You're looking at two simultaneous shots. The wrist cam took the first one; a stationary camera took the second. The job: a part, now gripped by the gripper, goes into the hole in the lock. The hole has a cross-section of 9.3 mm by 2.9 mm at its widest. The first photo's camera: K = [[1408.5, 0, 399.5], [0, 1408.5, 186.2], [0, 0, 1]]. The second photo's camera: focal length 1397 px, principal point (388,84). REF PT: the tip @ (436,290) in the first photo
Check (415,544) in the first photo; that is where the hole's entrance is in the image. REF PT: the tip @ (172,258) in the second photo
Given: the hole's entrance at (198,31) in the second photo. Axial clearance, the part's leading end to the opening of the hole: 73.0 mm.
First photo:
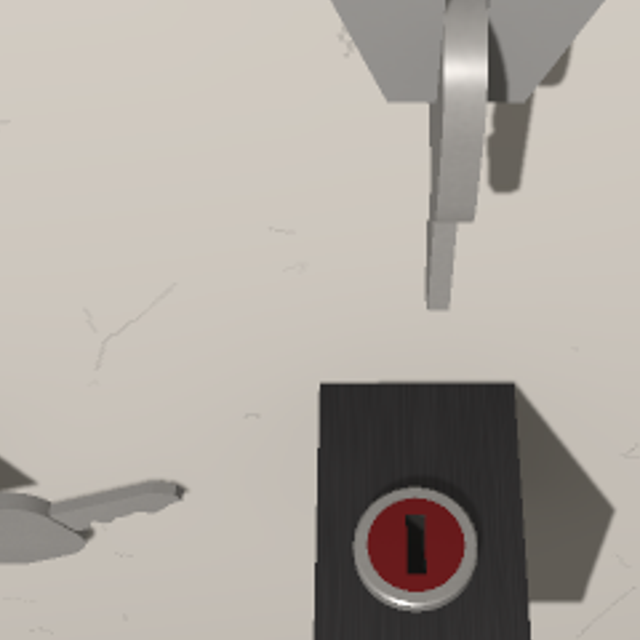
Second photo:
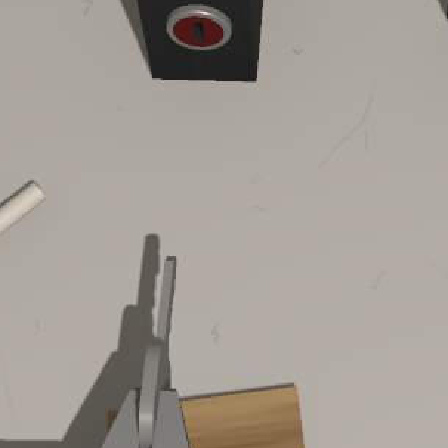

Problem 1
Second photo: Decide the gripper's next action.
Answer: It's lined up and straight, so slide it straight in.
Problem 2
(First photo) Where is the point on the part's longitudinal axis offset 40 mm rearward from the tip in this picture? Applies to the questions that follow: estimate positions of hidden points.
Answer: (455,43)
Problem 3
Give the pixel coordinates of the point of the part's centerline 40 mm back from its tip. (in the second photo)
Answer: (155,406)
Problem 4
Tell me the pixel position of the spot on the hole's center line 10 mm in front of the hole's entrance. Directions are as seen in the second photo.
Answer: (195,60)
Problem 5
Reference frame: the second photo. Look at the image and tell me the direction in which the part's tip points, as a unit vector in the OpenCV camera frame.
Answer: [0.01, -0.82, 0.57]
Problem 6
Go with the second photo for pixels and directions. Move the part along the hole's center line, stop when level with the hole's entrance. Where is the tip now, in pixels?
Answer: (198,31)
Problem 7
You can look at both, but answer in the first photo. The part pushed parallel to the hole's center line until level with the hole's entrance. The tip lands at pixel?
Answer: (416,544)
